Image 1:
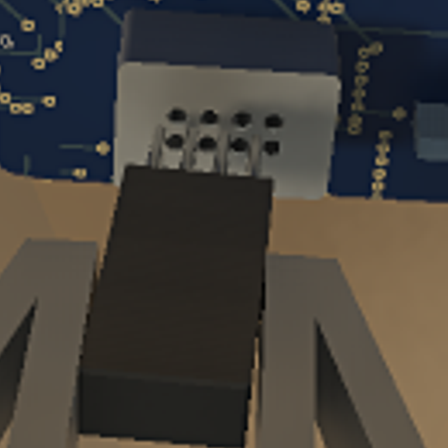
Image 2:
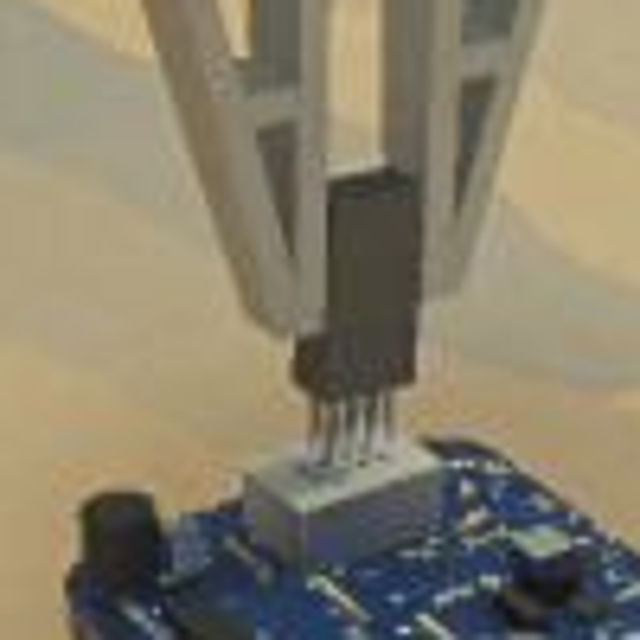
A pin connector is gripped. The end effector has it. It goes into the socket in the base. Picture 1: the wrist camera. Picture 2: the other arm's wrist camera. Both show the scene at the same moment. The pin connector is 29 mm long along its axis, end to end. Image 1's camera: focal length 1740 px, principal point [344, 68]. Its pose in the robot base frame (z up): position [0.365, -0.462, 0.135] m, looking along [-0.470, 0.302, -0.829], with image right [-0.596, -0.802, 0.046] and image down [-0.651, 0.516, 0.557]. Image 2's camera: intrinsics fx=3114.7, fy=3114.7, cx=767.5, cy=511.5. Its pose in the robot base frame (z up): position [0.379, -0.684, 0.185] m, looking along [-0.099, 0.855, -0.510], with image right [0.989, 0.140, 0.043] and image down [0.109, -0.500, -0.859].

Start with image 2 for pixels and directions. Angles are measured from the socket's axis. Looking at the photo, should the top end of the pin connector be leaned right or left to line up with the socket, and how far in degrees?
Left, 4°
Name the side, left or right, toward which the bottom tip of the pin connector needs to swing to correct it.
right
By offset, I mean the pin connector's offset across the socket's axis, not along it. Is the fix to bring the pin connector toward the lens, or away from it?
Toward the lens, 1.0 mm.
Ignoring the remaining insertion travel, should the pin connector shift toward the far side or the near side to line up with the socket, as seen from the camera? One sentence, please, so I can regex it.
It should shift toward the near side.
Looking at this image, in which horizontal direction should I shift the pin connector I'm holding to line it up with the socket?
To the left.
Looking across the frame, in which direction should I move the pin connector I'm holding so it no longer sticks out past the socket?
To the left.
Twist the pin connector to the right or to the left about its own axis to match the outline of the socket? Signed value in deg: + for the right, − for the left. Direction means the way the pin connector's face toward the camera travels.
-1
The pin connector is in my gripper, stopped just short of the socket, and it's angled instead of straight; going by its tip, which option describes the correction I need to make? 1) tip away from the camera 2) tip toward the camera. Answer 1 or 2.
1
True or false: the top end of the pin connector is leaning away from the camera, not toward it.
True
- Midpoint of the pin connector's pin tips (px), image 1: [207, 147]
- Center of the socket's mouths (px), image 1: [225, 132]
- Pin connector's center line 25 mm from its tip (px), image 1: [170, 366]
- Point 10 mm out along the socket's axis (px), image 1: [223, 211]
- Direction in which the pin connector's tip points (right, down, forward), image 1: [0.03, -0.55, 0.83]
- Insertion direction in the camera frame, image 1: [-0.05, -0.56, 0.83]
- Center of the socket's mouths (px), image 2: [341, 463]
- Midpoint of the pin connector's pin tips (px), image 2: [350, 444]
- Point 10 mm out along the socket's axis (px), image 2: [339, 378]
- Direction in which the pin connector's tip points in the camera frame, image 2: [-0.11, 0.88, 0.46]
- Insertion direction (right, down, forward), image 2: [-0.04, 0.86, 0.51]
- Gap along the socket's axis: 1.7 mm
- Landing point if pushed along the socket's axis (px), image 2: [351, 458]
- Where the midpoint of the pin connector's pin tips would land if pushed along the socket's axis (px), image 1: [207, 135]
